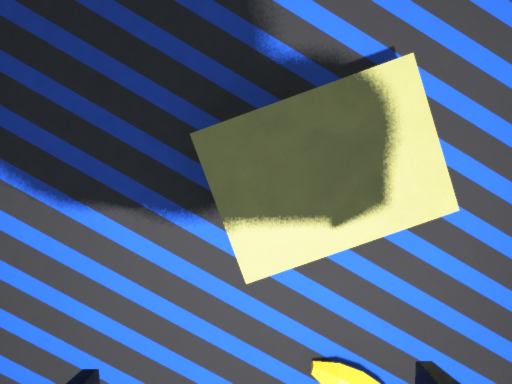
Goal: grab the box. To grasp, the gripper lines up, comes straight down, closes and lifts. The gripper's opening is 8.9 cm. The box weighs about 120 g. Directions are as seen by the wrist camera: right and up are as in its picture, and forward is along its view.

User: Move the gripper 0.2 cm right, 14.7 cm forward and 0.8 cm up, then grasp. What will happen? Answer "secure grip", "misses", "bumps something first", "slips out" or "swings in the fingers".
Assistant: slips out

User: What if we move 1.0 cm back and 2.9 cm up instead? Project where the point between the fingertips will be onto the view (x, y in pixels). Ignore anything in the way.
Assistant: [258, 280]

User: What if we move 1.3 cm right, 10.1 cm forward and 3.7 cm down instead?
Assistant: [282, 359]
